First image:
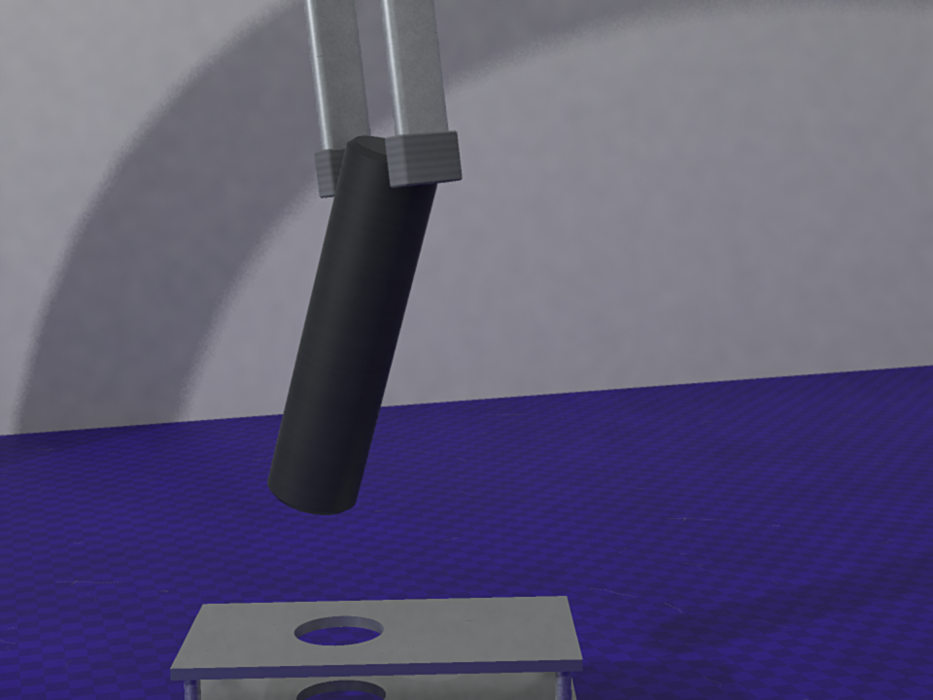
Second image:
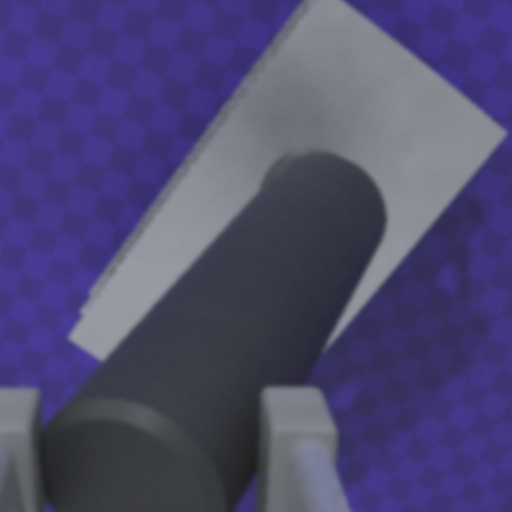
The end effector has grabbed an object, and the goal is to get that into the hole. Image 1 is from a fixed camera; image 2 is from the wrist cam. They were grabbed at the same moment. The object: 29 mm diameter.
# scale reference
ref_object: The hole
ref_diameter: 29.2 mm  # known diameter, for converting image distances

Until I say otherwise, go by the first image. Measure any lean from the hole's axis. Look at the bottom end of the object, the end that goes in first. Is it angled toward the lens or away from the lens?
away
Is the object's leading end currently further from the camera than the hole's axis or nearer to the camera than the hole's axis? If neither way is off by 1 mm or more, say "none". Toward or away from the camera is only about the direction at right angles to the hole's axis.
Nearer
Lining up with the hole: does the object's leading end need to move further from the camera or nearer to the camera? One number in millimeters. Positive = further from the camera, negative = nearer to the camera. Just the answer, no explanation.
3.5
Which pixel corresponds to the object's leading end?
[310, 496]
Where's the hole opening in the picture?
[339, 630]
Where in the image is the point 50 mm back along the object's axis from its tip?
[346, 352]
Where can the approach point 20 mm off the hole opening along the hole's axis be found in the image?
[337, 570]
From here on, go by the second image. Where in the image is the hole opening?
[311, 199]
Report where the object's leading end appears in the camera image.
[327, 210]
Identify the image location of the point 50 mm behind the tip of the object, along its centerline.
[264, 298]
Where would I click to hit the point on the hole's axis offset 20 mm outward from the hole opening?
[316, 217]
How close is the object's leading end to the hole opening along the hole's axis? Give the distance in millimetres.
45.8 mm
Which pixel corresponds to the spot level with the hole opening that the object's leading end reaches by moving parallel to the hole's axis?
[315, 169]
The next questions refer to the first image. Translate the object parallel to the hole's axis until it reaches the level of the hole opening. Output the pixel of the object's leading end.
[315, 635]
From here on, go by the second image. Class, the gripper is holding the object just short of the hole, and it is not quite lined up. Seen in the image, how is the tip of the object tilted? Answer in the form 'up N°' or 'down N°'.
up 7°
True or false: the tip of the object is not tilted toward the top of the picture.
False
